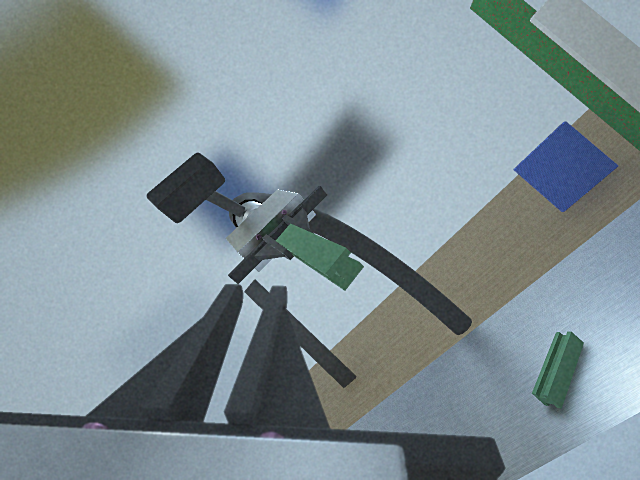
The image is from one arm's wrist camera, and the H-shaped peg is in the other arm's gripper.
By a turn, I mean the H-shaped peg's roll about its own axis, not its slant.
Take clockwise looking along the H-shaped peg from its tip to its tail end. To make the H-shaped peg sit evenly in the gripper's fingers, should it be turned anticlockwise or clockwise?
clockwise

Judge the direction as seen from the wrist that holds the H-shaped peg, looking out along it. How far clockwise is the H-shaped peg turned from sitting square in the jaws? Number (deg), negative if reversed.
+5

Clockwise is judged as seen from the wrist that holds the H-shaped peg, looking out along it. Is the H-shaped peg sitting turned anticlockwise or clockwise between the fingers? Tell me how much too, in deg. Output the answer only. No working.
clockwise, 5 degrees
